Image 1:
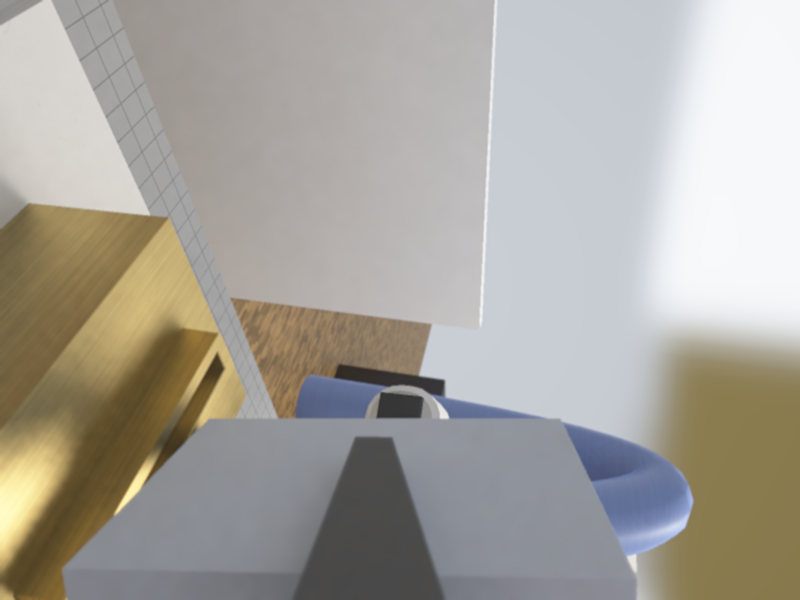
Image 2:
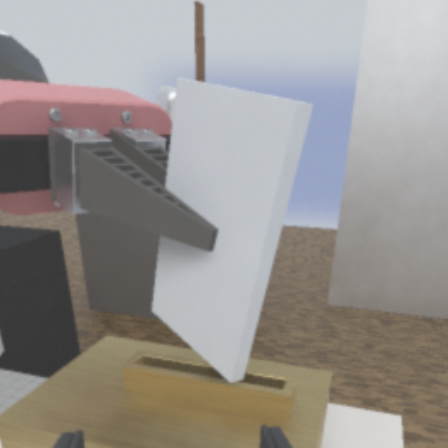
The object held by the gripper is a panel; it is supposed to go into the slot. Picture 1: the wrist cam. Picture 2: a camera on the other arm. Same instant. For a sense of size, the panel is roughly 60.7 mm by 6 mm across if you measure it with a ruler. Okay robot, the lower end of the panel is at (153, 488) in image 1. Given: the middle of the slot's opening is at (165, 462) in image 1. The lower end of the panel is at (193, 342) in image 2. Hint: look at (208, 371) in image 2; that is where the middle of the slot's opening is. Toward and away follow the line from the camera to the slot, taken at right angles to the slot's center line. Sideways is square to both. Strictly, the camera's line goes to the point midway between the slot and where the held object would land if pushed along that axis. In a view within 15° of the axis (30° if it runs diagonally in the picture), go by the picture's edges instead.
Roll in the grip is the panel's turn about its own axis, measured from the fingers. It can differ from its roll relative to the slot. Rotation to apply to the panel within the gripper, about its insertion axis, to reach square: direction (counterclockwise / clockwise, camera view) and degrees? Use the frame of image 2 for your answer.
counterclockwise, 10°
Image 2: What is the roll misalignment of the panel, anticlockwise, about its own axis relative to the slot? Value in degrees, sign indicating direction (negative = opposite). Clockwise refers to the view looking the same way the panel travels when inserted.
-35
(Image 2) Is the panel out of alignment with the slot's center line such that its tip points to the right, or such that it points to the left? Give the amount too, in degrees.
Left, 10°
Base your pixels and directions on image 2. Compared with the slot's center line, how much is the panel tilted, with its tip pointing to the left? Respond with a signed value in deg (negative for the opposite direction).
+10
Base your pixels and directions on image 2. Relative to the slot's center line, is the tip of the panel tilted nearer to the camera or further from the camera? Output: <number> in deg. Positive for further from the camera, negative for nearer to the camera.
+4
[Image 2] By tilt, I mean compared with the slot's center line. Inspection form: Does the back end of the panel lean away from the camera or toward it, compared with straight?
The back end leans 4° toward the camera.
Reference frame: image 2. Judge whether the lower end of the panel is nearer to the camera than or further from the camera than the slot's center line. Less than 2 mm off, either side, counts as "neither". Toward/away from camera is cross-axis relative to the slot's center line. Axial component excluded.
Further
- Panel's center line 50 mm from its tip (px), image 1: (386, 490)
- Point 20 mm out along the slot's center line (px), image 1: (242, 477)
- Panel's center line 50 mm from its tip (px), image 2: (213, 222)
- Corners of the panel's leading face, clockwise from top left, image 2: (151, 311), (163, 309), (243, 379), (230, 383)
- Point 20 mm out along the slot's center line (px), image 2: (207, 325)
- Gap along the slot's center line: 6.7 mm
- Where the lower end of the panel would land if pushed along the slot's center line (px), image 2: (193, 356)
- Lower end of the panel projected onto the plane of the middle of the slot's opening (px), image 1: (126, 482)
